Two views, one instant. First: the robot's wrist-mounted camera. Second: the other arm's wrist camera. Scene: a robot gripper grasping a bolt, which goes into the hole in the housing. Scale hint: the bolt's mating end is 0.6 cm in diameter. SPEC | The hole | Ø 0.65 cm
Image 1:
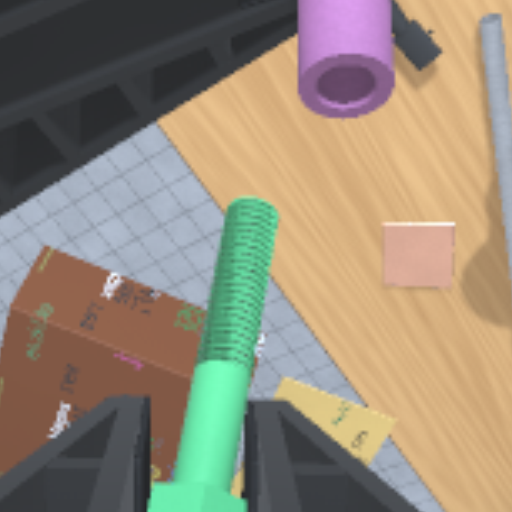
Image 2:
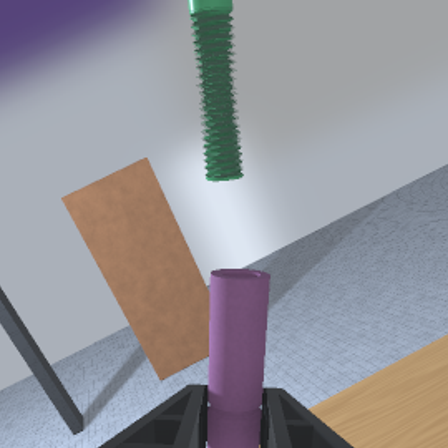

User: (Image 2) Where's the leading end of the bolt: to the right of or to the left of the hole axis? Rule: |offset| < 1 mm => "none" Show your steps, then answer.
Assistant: Leading end at (224, 178), hole at (240, 273)
Gap along the axis ≈ 16.0 mm
Pushed straight in, it lands at (221, 284)
Its miss has a component of 18.2 px left
Scale that way ≈ 5.8 px/mm
Offset = 18.2 / 5.8 = 3.1 mm
Answer: Left

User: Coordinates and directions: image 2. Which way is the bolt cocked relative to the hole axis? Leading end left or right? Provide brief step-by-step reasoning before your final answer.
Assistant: Leading end at (224, 178)
20 mm back along its center line: (211, 15)
If it were straight, that would be at (229, 18)
The difference has a component of 17.3 px left
At about 7.47 px/mm, that's 17.3 / 7.47 = 2.3 mm
Its tail end leans asin(2.3 / 20) = 7° that way, so its leading end points right
Answer: Right

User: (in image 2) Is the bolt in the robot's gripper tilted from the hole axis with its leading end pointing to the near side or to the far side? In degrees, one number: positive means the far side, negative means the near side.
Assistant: 6

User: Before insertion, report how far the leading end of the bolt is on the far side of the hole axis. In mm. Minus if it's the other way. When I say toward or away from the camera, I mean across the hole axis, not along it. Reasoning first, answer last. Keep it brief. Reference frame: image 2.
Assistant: Image 2: leading end at (224, 178), hole at (240, 273)
Image 1: leading end at (252, 213), hole at (346, 87)
Let g be the gap along the axis, d the offset away from image 2's camera, and s the offset to the right in image 2
s ≈ -3.1 mm
In image 2 it looks 13.9 mm out along the axis: 0.98 g + 0.18 d = 13.9
In image 1 it looks -10.5 mm across the axis (right is positive): 0.96 d + 0.27 s = -10.5
Solving: g = 16.0 mm, d = -10.1 mm
Answer: -10.1
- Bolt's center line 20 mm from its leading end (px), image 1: (223, 372)
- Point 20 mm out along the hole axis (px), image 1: (350, 240)
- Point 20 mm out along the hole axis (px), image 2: (245, 151)
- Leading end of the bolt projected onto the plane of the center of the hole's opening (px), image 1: (253, 92)
